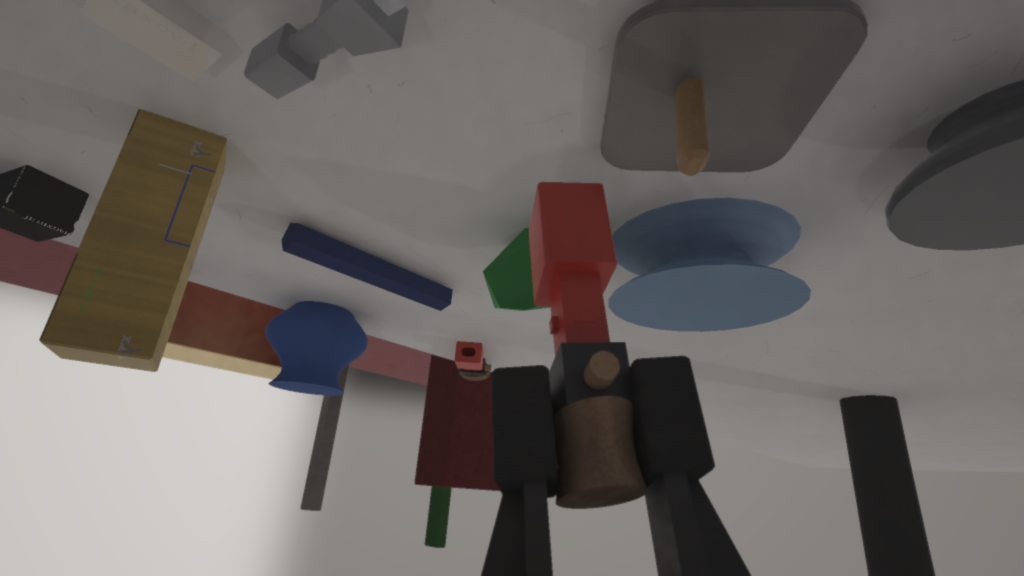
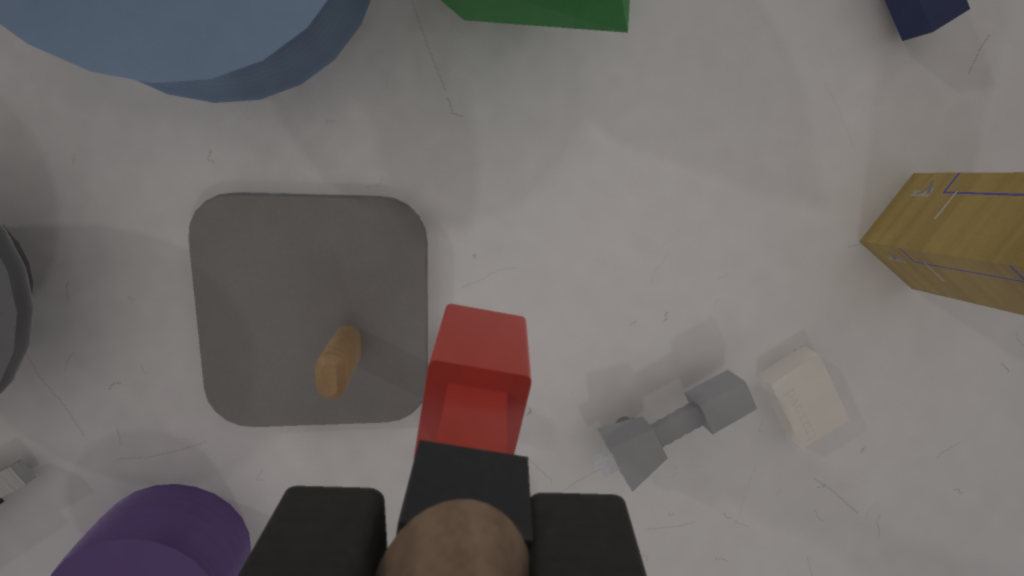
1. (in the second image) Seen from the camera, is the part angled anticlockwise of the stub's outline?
No
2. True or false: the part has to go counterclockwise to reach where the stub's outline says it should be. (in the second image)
True.
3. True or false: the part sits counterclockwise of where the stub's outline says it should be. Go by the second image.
False.
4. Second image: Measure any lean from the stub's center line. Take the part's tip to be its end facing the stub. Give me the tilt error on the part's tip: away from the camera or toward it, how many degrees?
Toward the camera, 9.6°
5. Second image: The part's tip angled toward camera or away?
toward
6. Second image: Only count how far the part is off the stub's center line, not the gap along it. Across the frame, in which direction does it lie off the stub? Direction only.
right
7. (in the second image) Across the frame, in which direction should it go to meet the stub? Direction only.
left
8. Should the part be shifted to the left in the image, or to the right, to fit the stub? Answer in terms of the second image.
It should be shifted to the left.
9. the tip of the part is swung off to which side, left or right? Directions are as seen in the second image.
right
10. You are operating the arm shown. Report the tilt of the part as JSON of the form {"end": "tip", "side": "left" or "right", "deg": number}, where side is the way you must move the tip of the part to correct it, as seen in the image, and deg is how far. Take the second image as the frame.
{"end": "tip", "side": "left", "deg": 5.4}
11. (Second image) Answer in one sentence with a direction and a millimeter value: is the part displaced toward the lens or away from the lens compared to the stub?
It is displaced 13.4 mm toward the lens.
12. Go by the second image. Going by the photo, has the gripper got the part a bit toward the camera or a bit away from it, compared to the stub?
A bit toward the camera, 13.4 mm.
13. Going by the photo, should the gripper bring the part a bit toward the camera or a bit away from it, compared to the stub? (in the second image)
A bit away from the camera, 13.4 mm.
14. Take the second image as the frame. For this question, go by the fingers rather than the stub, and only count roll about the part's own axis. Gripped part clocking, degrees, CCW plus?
-8.8°
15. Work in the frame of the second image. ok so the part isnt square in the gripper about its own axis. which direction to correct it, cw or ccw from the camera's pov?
ccw
